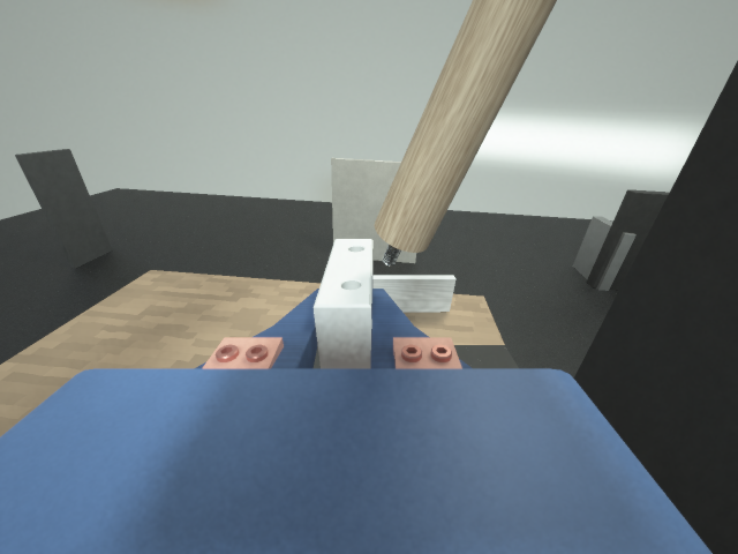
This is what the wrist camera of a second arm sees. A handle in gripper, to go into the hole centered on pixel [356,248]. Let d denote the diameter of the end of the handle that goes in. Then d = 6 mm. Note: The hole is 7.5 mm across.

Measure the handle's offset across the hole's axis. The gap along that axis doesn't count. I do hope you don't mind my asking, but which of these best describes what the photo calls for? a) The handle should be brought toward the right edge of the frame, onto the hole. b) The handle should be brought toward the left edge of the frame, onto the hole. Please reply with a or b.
b
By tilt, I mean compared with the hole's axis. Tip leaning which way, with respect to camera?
Away from the camera.
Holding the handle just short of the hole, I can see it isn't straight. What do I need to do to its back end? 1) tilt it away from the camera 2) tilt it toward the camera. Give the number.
1
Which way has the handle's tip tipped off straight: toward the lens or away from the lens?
Away from the lens, by 13.6°.
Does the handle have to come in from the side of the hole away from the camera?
No
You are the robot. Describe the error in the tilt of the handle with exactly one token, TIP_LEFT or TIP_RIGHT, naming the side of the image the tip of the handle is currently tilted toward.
TIP_LEFT
